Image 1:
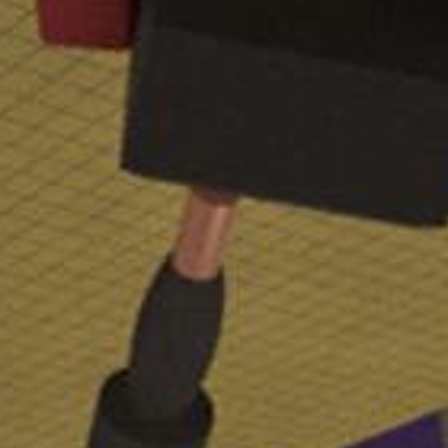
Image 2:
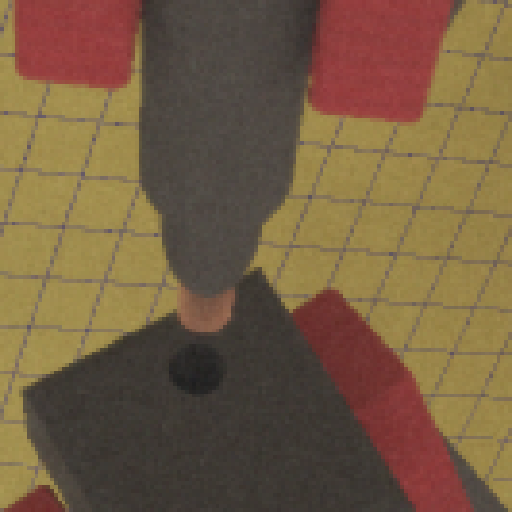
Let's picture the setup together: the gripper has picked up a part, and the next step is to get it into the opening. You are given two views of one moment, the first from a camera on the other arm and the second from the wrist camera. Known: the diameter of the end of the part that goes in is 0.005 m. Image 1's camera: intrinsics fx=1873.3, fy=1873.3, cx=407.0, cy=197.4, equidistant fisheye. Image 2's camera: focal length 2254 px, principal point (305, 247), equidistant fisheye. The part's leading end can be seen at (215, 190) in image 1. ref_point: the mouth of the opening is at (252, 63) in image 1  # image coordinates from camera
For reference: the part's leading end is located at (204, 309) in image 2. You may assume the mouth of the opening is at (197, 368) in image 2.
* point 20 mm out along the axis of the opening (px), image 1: (206, 230)
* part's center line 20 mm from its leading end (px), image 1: (174, 342)
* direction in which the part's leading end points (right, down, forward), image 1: [0.28, -0.78, -0.56]
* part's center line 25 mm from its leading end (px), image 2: (214, 189)
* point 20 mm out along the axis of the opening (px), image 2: (203, 286)
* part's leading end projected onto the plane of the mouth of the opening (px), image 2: (199, 369)
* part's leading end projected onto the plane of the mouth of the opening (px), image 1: (251, 64)

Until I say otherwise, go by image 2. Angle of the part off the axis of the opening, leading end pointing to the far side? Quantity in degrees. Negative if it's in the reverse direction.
-0.1

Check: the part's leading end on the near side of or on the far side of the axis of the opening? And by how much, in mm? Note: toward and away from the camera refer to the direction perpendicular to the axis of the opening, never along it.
0.0 mm
